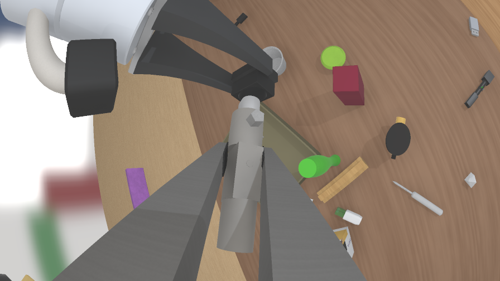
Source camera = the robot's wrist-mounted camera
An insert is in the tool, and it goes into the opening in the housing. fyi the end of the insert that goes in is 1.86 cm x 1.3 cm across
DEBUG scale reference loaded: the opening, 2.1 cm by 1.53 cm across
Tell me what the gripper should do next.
Twist the insert 25.3° clockwise, as seen from its tail end. Shift the insert 1 mm to the right and 6 mm toward the viewer. Then push it straight in.

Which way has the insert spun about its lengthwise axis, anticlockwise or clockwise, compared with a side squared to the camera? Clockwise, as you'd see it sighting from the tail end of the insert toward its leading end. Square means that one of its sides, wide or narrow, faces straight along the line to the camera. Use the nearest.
Clockwise

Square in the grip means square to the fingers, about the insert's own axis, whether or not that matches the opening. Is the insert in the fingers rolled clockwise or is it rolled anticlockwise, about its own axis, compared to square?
Clockwise
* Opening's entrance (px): [252, 95]
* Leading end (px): [249, 103]
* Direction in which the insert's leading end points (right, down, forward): [0.09, -0.90, 0.43]
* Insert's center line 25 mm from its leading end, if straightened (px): [245, 134]
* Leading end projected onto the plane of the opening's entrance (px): [249, 100]
